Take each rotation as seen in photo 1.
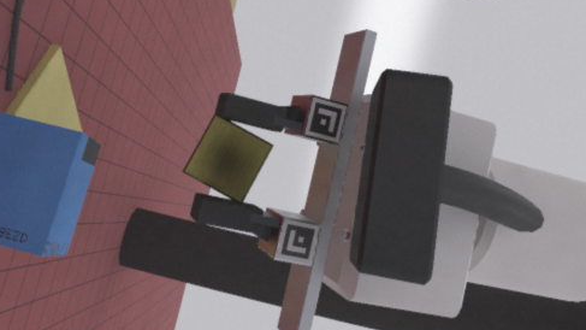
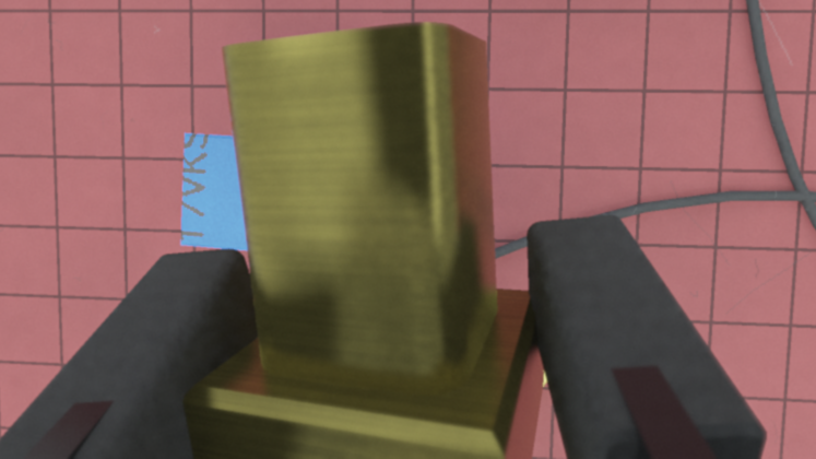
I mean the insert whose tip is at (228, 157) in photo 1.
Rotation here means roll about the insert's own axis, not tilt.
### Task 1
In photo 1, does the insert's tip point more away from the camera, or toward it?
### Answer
toward

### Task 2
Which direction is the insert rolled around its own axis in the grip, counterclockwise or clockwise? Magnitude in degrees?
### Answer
clockwise, 15 degrees
